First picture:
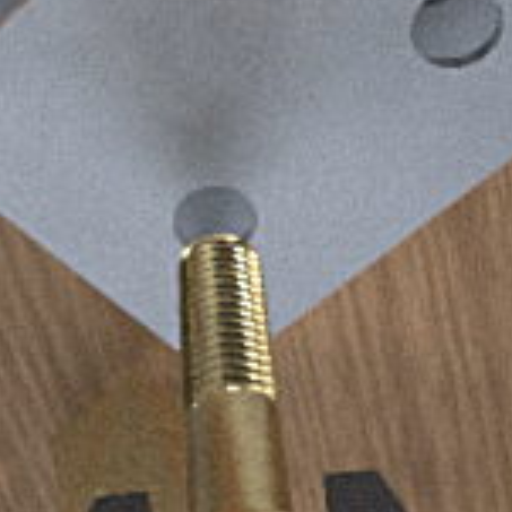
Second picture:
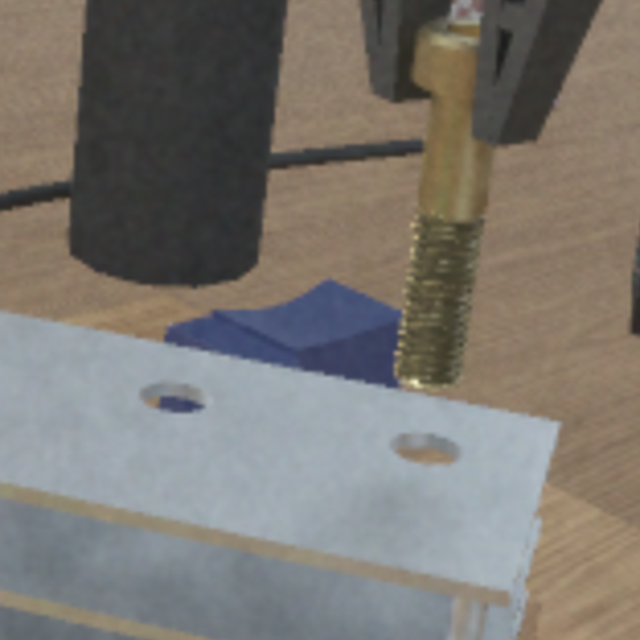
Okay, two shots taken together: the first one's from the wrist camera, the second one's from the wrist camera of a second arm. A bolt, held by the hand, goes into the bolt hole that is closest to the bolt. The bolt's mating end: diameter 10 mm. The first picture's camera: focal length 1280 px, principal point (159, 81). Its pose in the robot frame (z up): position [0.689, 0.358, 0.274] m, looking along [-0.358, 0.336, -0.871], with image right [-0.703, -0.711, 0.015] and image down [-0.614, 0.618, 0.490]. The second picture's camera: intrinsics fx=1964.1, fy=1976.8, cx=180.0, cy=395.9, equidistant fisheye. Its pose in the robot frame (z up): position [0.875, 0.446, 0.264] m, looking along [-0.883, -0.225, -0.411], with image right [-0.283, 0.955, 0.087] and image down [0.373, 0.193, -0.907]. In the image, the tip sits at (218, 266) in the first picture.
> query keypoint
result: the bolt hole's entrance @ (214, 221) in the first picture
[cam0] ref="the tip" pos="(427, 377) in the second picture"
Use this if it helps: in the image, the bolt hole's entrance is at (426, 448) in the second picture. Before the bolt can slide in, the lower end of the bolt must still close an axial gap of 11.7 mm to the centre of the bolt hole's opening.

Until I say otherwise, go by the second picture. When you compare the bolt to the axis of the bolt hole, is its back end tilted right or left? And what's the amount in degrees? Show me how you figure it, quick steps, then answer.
Tip at (427, 377)
50 mm back along its center line: (475, 35)
If it were straight, that would be at (475, 35)
The difference has a component of 0.4 px left
At about 7.44 px/mm, that's 0.4 / 7.44 = 0.1 mm
Its back end leans asin(0.1 / 50) = 0° that way
Answer: 0°
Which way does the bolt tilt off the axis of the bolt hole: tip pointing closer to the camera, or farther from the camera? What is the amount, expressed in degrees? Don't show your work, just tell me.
0°
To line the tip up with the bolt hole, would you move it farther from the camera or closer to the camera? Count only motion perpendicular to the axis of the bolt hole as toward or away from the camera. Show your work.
The second picture: tip at (427, 377), bolt hole at (426, 448)
The first picture: tip at (218, 266), bolt hole at (214, 221)
Let g be the gap along the axis, d the offset away from the second picture's camera, and s the offset to the right in the second picture
s ≈ -1.4 mm
In the second picture it looks 10.0 mm out along the axis: 0.91 g + 0.42 d = 10.0
In the first picture it looks 0.0 mm across the axis (right is positive): 0.72 d - 0.7 s = 0.0
Solving: g = 11.6 mm, d = -1.4 mm
Answer: farther
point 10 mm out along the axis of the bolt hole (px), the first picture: (219, 271)
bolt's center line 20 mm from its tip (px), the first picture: (229, 386)
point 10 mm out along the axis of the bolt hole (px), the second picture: (435, 385)
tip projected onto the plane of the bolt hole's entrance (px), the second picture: (416, 451)
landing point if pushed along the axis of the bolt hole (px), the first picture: (213, 208)
